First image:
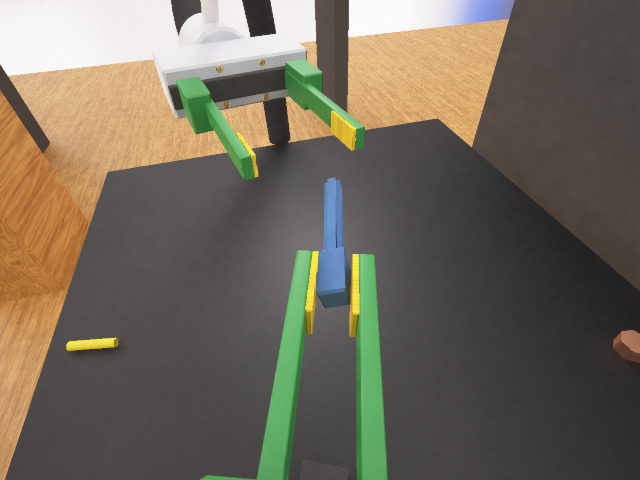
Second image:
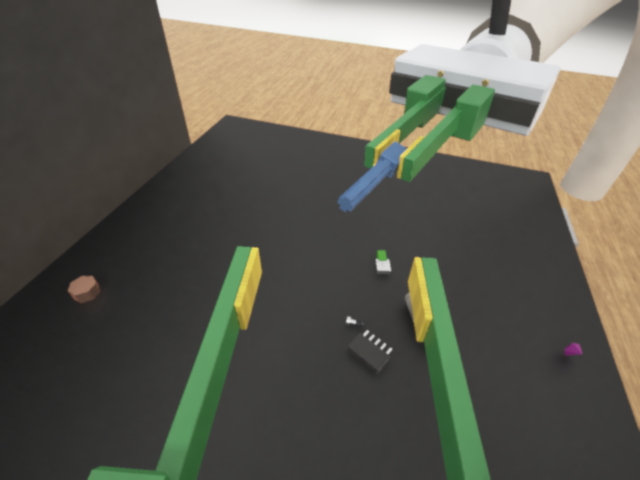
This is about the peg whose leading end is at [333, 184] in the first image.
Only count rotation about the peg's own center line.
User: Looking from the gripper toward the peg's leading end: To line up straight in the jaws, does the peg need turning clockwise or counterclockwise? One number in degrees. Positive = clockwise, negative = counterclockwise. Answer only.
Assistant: +17

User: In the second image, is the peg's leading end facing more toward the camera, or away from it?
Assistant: toward

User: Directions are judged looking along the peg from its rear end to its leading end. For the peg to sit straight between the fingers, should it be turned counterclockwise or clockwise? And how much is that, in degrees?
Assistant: clockwise, 17°
